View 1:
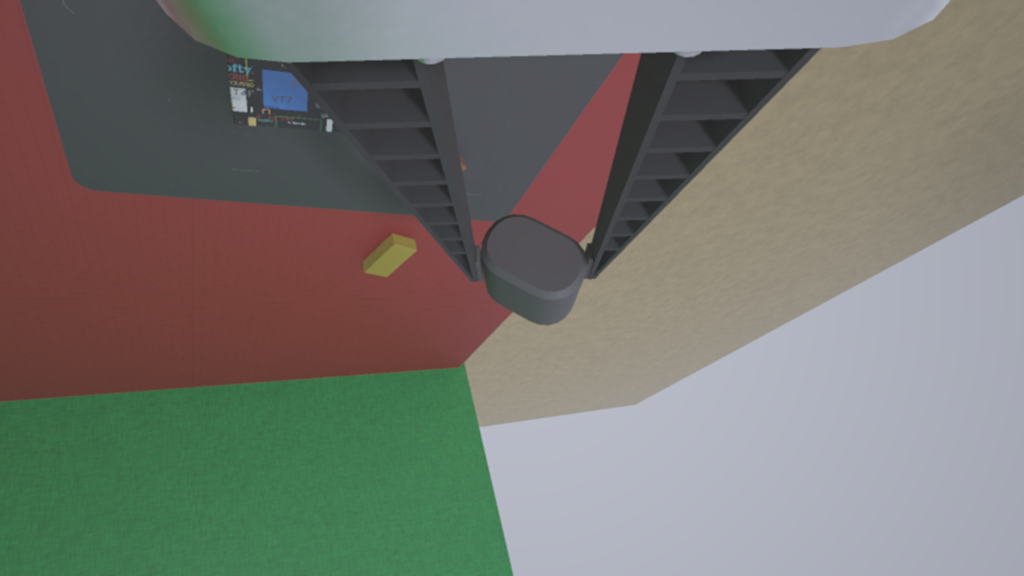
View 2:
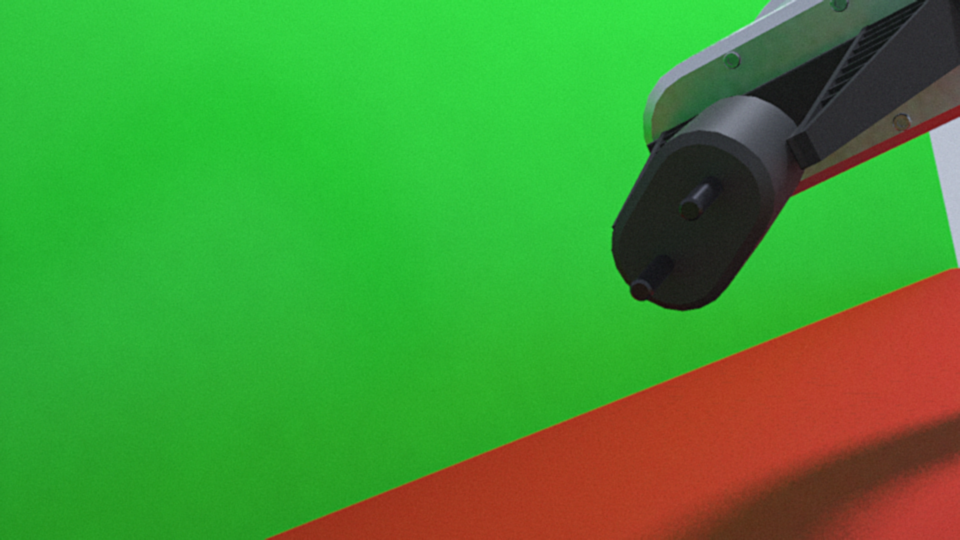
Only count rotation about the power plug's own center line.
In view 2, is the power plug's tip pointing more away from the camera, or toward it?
Toward
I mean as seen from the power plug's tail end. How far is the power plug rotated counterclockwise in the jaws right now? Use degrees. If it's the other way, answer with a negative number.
-31
